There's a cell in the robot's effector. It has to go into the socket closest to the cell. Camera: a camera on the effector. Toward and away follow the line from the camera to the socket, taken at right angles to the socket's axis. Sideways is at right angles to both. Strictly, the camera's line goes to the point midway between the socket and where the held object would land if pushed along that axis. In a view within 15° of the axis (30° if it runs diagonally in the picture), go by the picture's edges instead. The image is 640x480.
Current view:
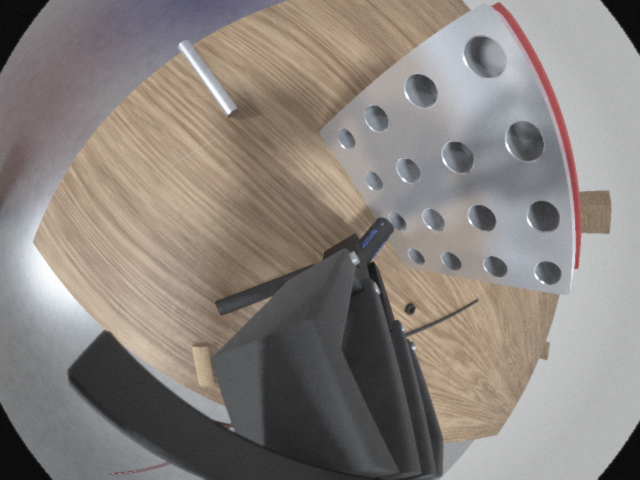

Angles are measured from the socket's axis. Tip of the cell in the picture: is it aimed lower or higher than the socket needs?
higher
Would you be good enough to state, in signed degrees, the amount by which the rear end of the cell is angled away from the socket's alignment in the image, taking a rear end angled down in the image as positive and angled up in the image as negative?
+6°
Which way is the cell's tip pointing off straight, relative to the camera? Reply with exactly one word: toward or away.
away
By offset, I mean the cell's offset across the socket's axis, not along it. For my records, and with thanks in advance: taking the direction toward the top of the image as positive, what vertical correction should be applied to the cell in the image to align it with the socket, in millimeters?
-4.0 mm
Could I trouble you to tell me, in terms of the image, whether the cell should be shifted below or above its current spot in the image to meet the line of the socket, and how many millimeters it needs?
Below, 4.0 mm
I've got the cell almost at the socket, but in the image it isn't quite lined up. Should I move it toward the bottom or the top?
bottom
